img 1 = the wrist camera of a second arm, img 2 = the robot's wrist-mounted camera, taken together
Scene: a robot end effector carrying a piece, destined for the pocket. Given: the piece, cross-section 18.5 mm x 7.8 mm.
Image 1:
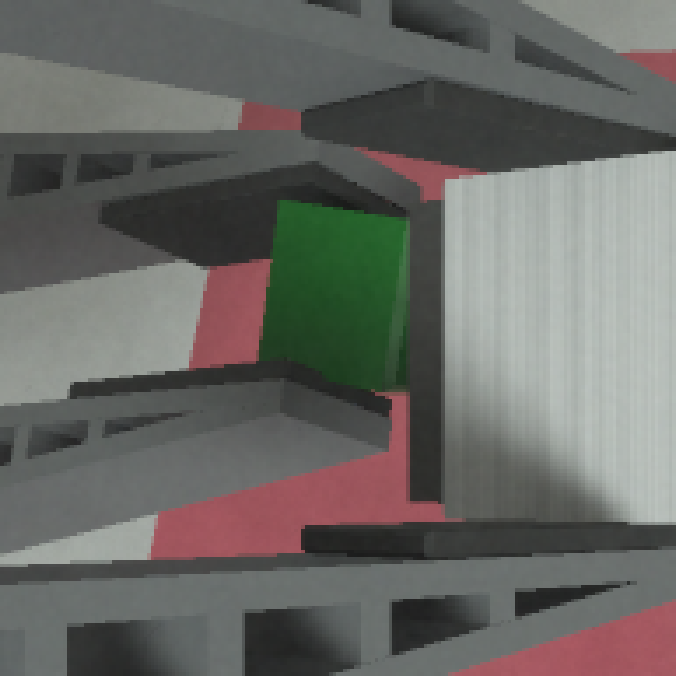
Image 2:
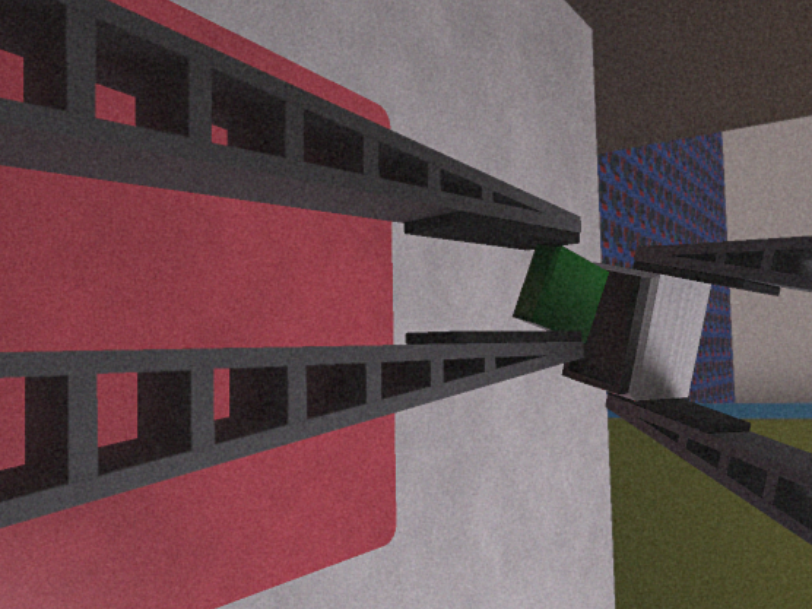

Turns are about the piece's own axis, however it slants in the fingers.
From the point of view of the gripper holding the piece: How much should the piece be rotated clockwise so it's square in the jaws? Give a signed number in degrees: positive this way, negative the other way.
-14

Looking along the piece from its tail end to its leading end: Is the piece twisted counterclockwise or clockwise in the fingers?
Clockwise
